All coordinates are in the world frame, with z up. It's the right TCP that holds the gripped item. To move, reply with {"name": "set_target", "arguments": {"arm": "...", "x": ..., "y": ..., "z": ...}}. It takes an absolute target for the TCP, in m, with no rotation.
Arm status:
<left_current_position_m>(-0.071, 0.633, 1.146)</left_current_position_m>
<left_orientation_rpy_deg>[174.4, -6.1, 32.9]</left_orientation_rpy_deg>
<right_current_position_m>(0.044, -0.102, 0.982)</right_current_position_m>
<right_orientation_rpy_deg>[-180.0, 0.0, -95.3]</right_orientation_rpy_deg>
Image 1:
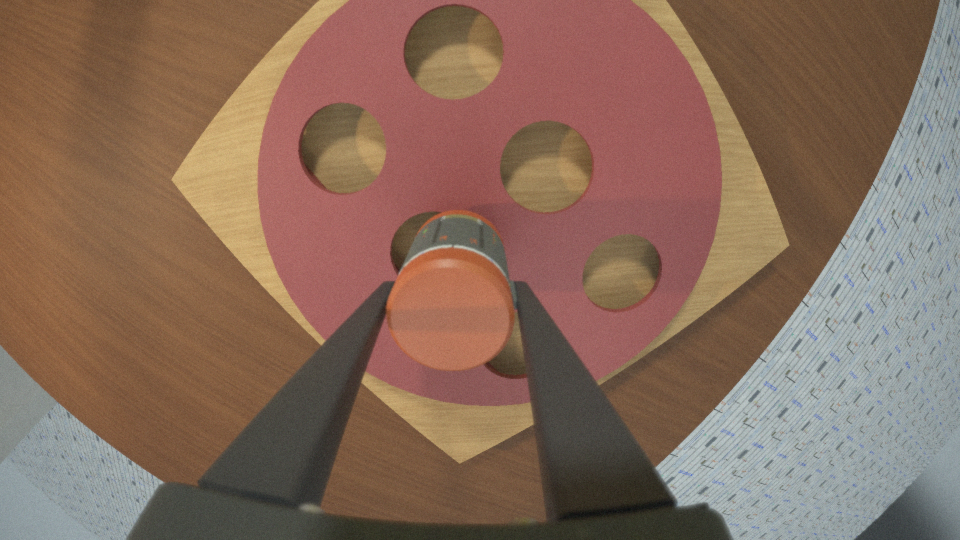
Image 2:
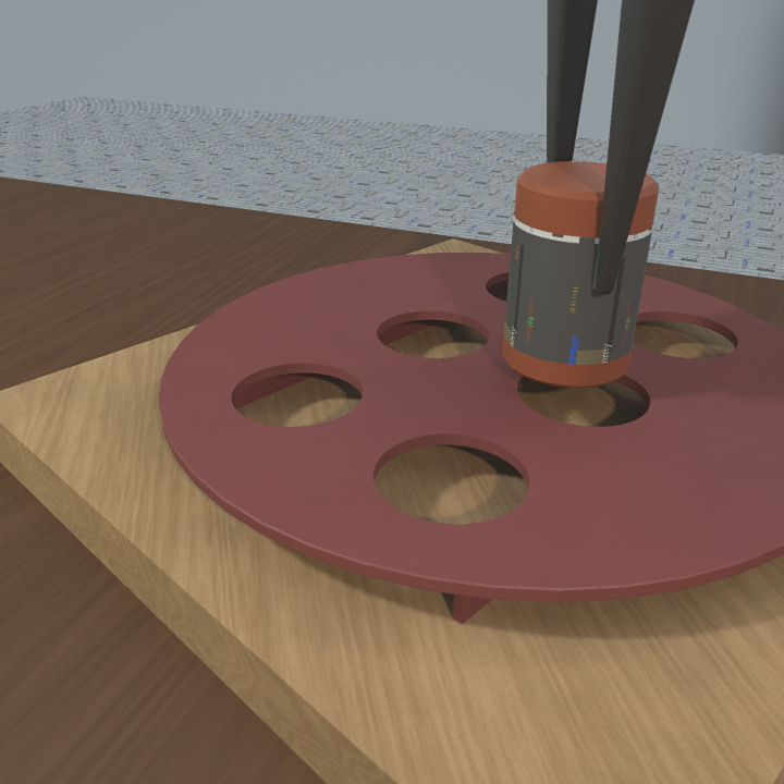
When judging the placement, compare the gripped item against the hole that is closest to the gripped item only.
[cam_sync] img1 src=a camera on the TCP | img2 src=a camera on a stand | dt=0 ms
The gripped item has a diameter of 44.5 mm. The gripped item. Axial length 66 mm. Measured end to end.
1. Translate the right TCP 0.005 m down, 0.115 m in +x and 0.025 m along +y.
{"name": "set_target", "arguments": {"arm": "right", "x": 0.159, "y": -0.077, "z": 0.977}}
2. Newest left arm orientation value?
[174.4, -6.1, 32.9]
